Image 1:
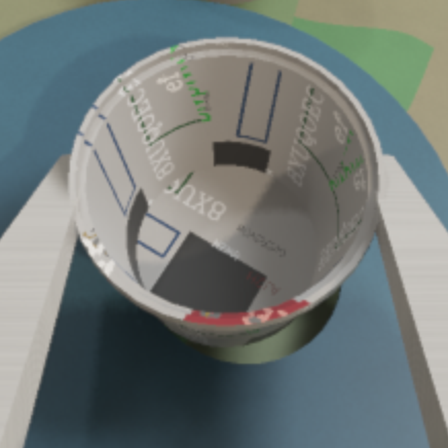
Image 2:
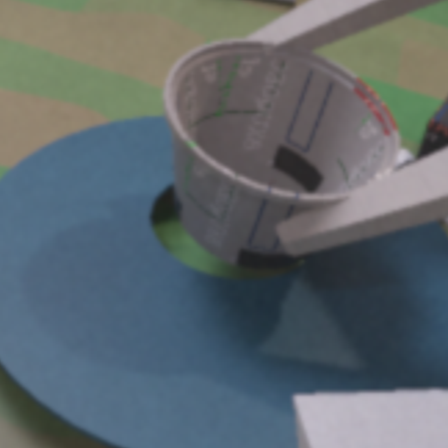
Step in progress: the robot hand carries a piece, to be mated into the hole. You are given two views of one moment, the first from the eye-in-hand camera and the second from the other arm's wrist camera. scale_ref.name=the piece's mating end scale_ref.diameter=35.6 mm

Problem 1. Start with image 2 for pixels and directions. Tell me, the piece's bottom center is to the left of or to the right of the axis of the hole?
right

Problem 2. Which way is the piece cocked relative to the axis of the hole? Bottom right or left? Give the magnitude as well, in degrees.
6° left

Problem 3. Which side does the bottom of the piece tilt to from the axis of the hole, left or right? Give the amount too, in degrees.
6° left

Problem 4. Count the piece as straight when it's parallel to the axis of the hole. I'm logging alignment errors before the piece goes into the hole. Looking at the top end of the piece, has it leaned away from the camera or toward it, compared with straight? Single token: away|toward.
toward

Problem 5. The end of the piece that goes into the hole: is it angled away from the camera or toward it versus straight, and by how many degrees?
Away from the camera, 6°

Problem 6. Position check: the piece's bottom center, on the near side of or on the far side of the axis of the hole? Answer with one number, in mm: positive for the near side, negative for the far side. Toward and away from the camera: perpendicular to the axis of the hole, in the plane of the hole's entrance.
+3
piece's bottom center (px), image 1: (226, 248)
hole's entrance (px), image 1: (241, 256)
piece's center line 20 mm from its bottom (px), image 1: (226, 196)
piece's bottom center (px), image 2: (249, 211)
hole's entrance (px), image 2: (233, 222)
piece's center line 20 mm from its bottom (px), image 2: (271, 148)
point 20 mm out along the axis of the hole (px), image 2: (246, 154)
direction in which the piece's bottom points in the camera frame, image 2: [-0.18, 0.66, 0.73]
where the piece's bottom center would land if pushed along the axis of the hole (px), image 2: (245, 231)
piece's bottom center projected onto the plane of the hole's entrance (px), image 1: (222, 264)

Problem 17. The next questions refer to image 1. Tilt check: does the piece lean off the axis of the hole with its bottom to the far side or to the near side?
far side
